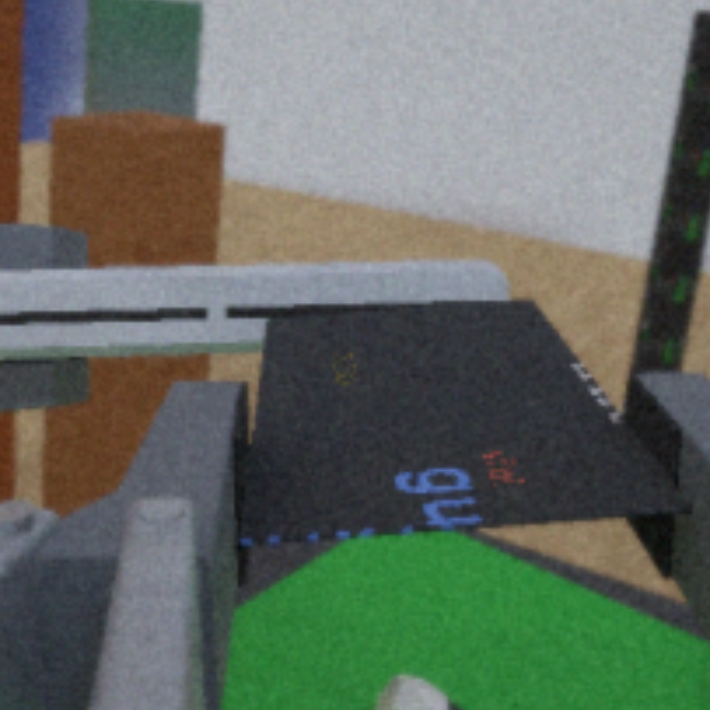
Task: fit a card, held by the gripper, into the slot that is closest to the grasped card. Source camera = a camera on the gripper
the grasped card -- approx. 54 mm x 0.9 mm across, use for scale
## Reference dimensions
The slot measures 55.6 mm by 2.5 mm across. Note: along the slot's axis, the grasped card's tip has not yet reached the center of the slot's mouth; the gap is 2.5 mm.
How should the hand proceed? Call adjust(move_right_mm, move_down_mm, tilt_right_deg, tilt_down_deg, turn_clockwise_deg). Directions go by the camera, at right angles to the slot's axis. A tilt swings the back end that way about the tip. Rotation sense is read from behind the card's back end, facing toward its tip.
adjust(-7.6, -0.3, 2, -19, 4)
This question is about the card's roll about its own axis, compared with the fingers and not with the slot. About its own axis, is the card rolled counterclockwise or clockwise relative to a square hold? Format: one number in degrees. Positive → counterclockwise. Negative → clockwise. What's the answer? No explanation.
4
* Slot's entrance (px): (360, 309)
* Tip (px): (399, 310)
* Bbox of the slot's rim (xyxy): [225, 300, 494, 319]
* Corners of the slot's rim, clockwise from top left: (225, 306), (493, 300), (494, 312), (225, 319)
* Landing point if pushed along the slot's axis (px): (397, 310)
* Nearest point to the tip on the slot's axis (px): (361, 309)
